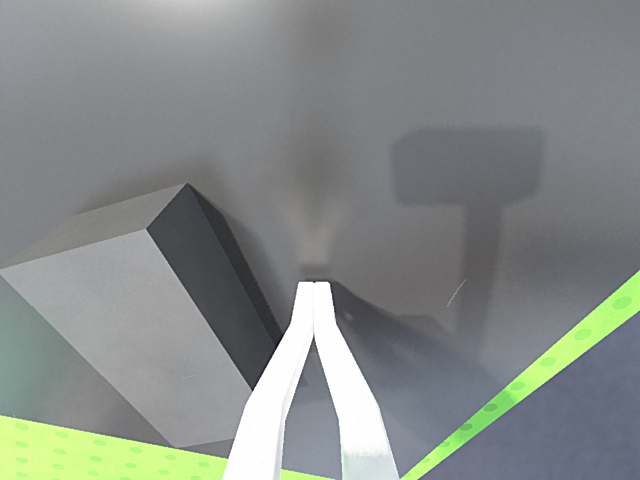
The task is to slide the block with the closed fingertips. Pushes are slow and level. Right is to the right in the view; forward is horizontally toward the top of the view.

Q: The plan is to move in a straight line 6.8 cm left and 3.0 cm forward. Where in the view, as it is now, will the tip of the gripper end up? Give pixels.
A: [166, 239]

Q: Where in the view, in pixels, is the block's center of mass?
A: [180, 330]

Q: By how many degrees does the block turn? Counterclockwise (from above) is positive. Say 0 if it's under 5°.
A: 23
